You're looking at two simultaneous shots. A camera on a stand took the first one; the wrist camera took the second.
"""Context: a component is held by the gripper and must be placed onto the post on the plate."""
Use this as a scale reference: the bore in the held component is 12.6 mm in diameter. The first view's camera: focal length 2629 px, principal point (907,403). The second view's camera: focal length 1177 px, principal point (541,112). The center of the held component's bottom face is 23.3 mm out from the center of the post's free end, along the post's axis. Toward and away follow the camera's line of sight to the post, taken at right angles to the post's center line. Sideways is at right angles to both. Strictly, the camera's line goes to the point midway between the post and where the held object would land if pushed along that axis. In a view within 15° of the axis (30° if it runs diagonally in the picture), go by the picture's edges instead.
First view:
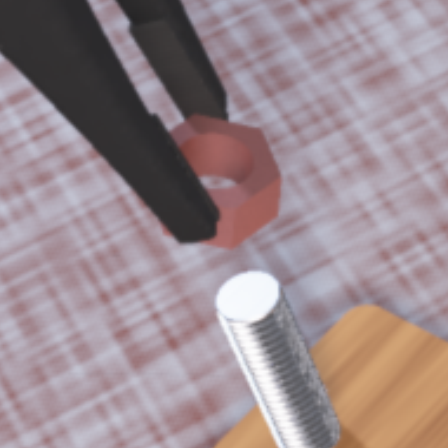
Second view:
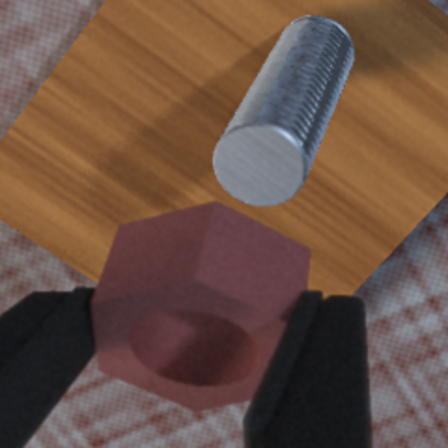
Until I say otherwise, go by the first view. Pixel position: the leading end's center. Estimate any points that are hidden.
(211,203)

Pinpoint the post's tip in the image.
(247,295)

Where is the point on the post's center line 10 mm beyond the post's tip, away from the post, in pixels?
(231,258)

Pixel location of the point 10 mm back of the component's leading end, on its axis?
(214,161)

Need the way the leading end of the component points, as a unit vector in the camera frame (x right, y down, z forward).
[-0.24, 0.62, 0.74]

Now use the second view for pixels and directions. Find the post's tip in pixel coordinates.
(259,166)

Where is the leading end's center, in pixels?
(216,269)

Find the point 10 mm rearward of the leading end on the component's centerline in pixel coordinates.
(195,347)

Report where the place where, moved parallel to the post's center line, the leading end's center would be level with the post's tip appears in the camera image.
(264,171)

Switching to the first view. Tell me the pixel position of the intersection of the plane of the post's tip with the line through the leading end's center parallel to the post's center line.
(251,292)

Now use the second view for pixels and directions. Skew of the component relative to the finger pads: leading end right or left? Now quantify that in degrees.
0°

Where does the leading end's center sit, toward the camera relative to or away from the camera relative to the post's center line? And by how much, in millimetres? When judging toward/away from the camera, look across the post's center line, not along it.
0.3 mm away

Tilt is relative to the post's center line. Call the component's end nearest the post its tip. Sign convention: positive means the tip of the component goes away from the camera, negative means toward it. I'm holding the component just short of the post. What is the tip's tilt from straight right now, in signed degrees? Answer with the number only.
-17

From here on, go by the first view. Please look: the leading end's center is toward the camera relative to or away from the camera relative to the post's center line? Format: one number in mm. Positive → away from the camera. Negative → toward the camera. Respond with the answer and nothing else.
0.3
